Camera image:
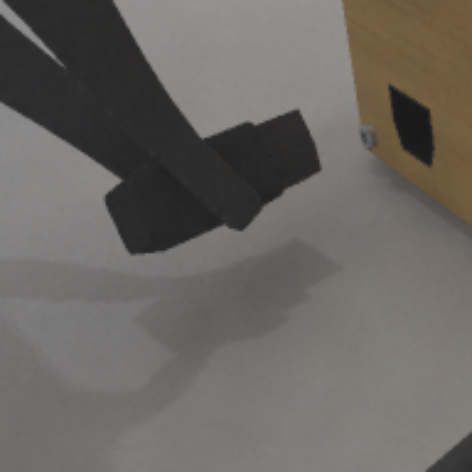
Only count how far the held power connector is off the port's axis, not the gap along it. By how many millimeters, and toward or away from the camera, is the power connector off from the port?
2 mm toward the camera.
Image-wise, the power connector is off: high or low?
High
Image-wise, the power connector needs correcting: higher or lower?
Lower
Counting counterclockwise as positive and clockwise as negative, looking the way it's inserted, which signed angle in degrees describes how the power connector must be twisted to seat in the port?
-34°
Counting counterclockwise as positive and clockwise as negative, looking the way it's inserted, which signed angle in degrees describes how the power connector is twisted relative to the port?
34°
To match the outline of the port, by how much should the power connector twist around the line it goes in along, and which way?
Clockwise, 34°.
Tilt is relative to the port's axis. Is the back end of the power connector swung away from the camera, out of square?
No
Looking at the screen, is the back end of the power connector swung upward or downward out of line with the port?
downward
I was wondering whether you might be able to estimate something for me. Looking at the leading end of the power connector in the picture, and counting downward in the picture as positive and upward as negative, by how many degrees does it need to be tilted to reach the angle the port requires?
+3°
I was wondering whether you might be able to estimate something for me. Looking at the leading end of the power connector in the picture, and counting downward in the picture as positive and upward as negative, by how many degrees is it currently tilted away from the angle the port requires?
-3°
